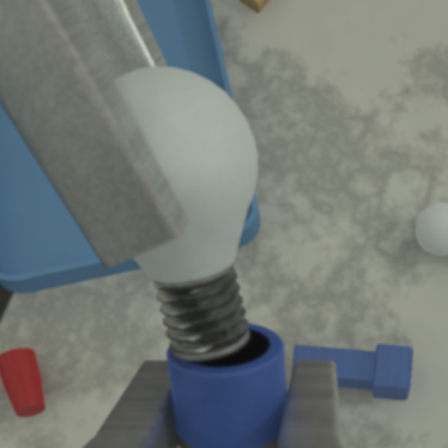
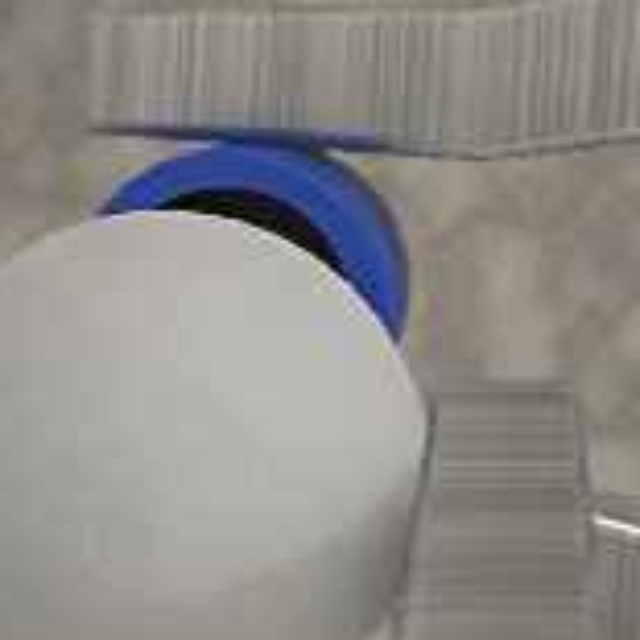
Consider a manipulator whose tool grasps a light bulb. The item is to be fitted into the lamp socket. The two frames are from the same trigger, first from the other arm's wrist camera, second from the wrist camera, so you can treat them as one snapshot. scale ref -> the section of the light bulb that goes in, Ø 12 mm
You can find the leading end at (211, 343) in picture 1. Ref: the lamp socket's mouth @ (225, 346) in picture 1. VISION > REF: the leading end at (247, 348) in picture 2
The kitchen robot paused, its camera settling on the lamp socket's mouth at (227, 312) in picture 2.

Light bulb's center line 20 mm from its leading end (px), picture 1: (178, 210)
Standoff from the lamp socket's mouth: 1 mm
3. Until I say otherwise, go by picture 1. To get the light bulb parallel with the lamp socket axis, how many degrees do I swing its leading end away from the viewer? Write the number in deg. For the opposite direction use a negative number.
3
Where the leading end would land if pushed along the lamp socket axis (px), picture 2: (249, 347)
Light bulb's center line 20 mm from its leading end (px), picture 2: (189, 439)
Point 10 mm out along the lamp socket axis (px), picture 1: (219, 283)
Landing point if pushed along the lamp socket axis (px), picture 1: (211, 350)
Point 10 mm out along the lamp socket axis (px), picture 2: (205, 327)
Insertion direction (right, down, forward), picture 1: [0.01, 0.85, 0.52]
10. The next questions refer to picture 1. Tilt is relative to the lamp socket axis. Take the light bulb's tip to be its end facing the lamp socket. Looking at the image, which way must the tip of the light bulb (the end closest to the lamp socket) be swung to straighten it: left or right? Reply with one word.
left
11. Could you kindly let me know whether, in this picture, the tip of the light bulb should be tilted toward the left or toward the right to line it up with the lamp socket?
The tip should be tilted toward the left.
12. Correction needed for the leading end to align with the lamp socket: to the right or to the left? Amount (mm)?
Right, 2 mm
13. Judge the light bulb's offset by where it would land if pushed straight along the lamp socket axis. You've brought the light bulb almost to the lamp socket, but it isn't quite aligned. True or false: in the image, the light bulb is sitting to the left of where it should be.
True
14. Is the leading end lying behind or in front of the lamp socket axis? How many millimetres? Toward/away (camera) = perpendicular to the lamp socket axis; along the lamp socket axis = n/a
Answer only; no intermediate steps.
In front, 1 mm
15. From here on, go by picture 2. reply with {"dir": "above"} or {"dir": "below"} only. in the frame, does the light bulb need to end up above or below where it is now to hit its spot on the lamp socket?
{"dir": "above"}
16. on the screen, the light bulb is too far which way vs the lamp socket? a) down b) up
a
